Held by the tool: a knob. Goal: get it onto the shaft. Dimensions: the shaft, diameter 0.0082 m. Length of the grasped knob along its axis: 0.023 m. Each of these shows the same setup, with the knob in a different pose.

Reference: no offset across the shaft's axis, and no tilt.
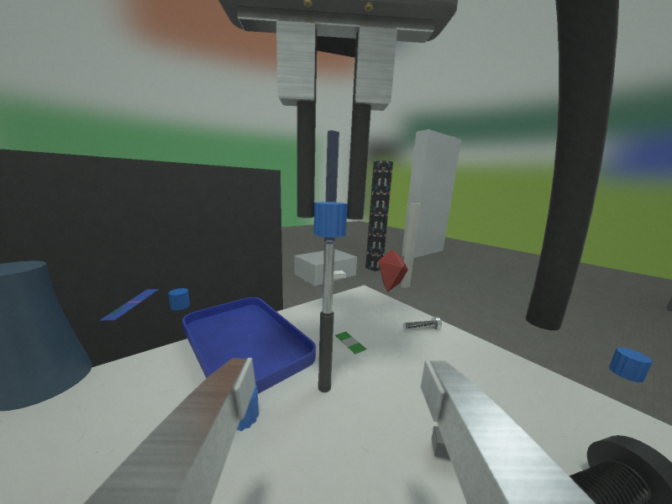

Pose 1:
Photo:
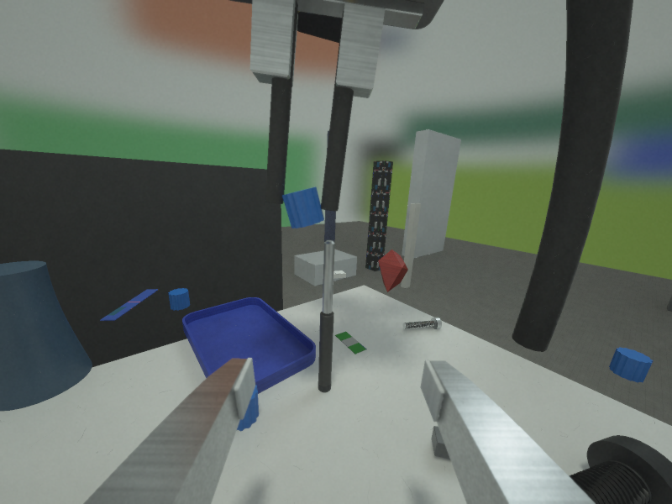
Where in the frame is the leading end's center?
(307, 223)

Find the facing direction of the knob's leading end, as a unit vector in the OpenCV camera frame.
[0.23, 0.93, 0.28]

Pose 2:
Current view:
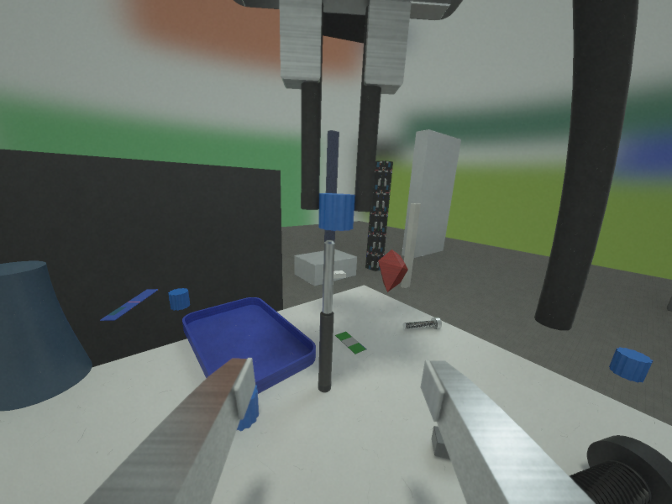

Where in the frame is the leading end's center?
(335, 227)

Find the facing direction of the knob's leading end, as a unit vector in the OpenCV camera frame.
[-0.04, 0.96, 0.27]

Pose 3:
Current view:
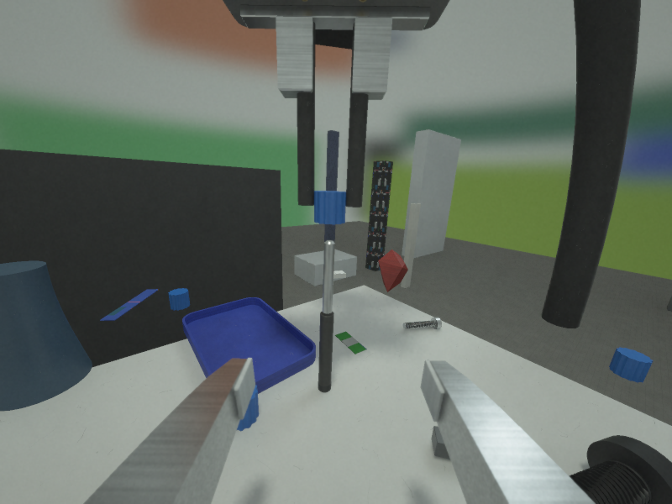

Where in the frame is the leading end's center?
(329, 222)

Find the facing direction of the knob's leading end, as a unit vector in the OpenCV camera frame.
[-0.03, 0.96, 0.28]

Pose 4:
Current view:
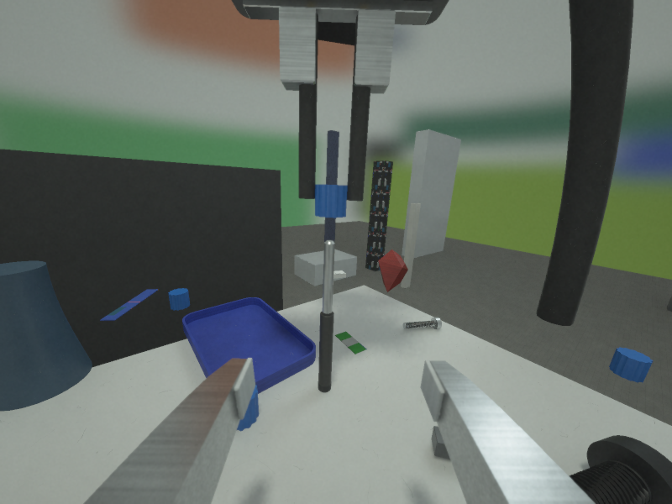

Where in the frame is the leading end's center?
(330, 215)

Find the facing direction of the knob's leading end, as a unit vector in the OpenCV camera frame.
[-0.04, 0.96, 0.27]
